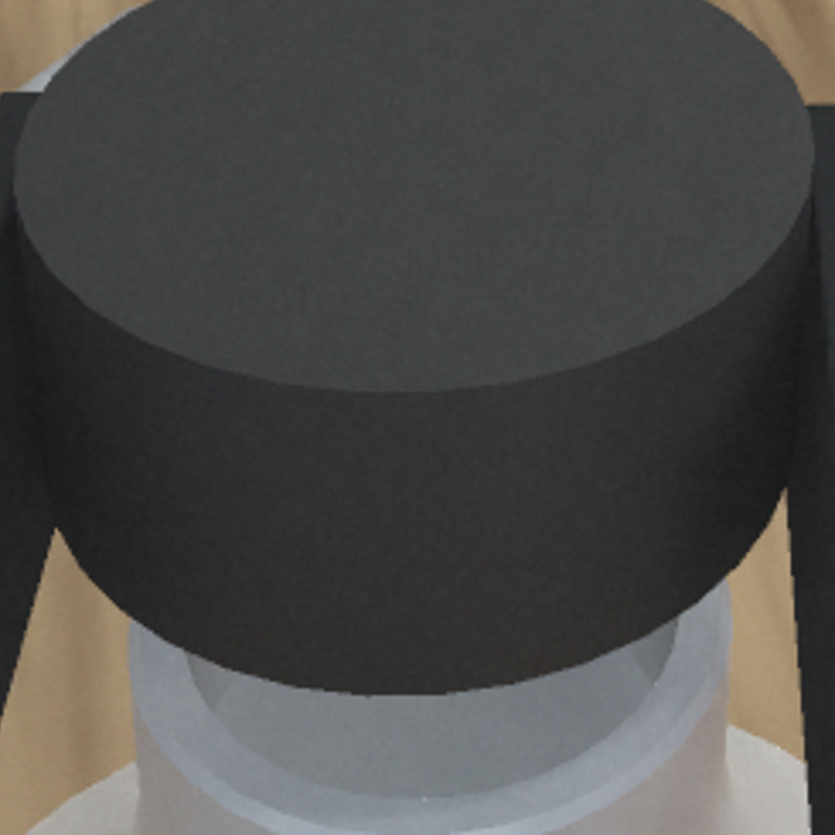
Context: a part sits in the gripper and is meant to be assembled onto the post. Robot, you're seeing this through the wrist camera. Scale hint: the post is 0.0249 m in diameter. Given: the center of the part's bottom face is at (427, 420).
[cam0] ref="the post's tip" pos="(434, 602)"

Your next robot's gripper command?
It's lined up and straight, so slide it straight on.
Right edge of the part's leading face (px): (791, 403)
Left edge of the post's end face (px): (140, 619)
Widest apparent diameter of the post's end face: 580 px
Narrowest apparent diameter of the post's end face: 420 px
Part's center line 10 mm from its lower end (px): (423, 215)
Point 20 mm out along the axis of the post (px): (429, 210)
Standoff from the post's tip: 9.9 mm
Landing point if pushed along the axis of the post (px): (429, 605)
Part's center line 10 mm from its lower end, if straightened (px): (424, 215)
